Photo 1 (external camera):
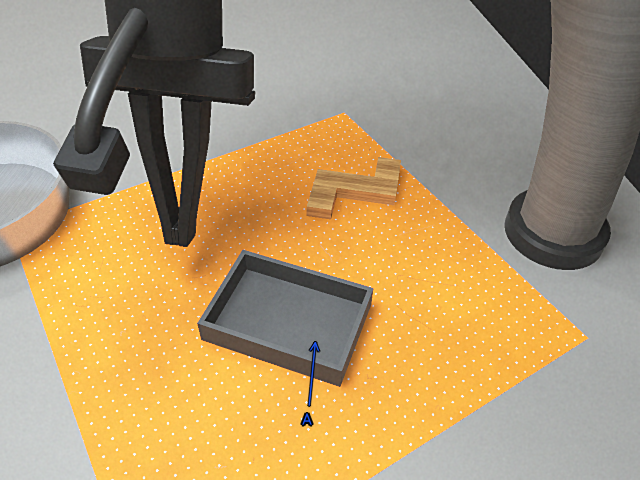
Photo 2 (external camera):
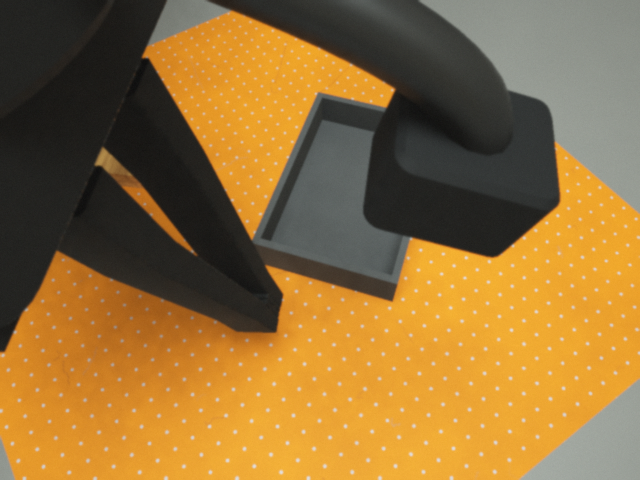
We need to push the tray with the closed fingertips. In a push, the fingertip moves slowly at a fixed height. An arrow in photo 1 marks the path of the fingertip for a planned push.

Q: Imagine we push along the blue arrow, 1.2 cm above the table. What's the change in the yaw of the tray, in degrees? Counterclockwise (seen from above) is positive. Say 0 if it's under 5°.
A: 20
